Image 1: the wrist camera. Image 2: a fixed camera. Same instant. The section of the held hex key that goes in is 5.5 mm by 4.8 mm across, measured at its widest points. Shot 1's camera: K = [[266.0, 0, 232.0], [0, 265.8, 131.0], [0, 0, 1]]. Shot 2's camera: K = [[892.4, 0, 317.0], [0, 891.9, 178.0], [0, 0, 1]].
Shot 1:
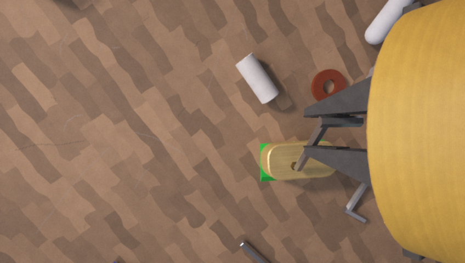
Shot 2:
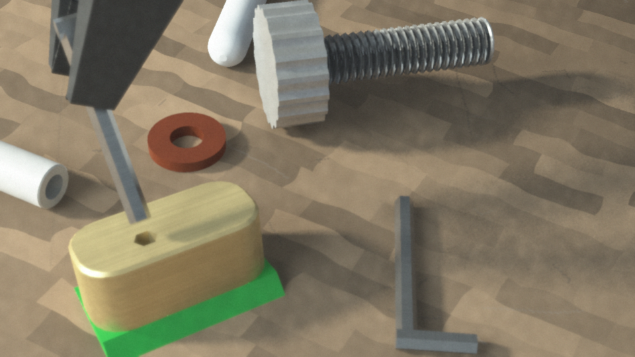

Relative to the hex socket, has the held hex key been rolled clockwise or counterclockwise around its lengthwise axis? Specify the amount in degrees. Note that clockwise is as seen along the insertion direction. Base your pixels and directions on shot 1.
3° clockwise
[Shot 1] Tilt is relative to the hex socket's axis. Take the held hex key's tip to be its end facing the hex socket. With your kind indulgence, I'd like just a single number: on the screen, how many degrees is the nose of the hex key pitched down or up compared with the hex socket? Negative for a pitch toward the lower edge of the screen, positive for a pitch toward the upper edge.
-30°
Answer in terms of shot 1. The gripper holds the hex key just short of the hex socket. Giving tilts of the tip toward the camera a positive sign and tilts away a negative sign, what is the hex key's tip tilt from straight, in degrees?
-16°
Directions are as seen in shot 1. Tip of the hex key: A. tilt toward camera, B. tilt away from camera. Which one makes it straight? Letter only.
A
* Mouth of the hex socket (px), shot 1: (294, 165)
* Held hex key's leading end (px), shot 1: (297, 168)
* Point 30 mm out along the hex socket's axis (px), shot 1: (315, 173)
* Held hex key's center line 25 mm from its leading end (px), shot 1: (309, 148)
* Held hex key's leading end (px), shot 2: (141, 221)
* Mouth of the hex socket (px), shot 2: (145, 238)
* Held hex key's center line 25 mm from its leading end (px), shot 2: (104, 124)
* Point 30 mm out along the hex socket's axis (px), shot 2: (124, 135)
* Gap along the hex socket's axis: 5.8 mm
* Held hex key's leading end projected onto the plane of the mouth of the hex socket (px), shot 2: (144, 240)
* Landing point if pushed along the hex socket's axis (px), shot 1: (294, 166)
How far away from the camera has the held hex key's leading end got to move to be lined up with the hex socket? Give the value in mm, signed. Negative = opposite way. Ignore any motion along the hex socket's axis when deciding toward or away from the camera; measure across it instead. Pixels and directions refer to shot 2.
0.7
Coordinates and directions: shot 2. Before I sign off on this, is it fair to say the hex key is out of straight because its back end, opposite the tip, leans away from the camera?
Yes
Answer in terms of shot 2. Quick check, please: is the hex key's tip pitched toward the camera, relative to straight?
Yes
